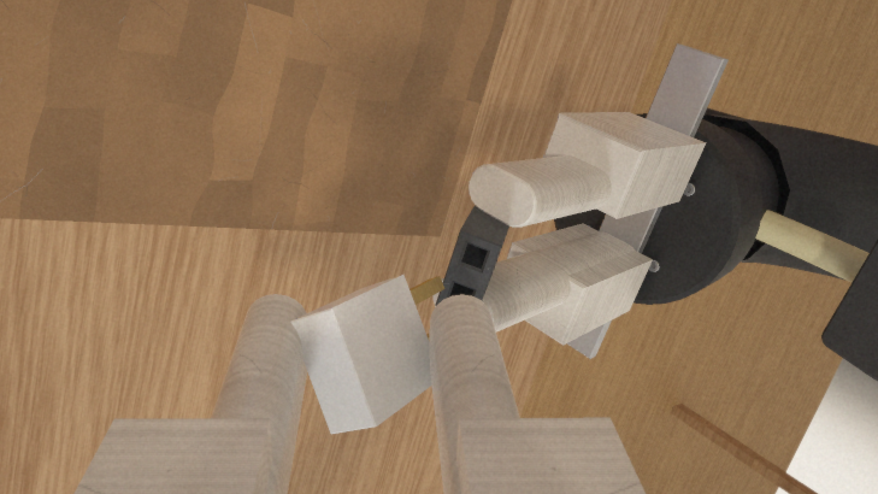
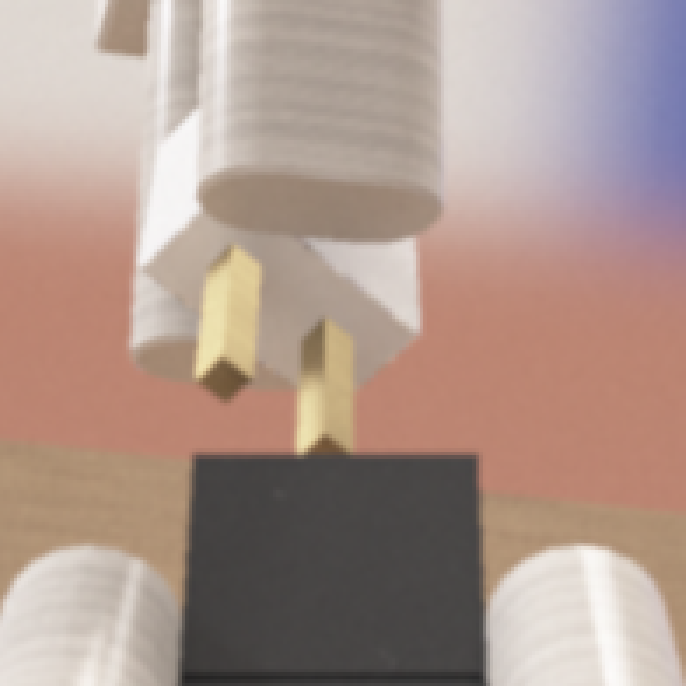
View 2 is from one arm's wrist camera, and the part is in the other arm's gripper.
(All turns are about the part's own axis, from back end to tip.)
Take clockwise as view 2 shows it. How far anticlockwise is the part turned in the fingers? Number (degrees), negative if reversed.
-26.0
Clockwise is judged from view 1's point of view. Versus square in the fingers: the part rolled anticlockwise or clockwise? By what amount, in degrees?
26.0° anticlockwise
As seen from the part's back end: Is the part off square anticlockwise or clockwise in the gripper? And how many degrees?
26.0° anticlockwise
